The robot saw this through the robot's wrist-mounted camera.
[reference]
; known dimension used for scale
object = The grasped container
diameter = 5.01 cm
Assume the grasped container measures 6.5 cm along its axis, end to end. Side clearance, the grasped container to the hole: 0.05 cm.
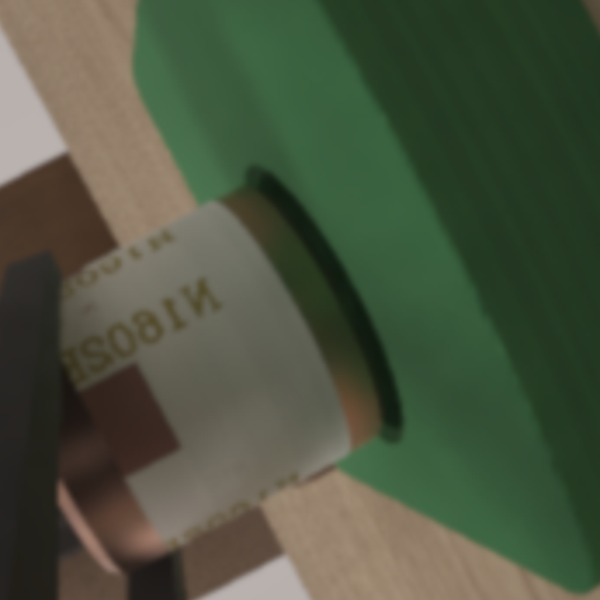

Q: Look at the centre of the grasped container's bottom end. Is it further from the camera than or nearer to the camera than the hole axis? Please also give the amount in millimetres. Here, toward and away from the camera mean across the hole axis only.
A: Can't tell exactly from this view: probably between 4.0 mm nearer and 9.0 mm further. A closer look or another angle would help.
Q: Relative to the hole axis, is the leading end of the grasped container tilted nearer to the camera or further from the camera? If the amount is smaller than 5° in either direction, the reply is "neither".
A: neither
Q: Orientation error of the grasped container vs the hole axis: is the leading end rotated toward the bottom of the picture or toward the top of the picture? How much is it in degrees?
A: 0°
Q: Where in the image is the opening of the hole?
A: (320, 306)
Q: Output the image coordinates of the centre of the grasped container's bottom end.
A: (315, 308)
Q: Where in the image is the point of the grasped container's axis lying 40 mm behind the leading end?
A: (113, 416)
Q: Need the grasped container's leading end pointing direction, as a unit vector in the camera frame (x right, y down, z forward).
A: [0.88, -0.47, 0.02]
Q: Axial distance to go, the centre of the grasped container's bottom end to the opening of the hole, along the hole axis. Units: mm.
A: 0.9 mm
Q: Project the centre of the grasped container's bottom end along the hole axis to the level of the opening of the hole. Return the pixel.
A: (319, 305)
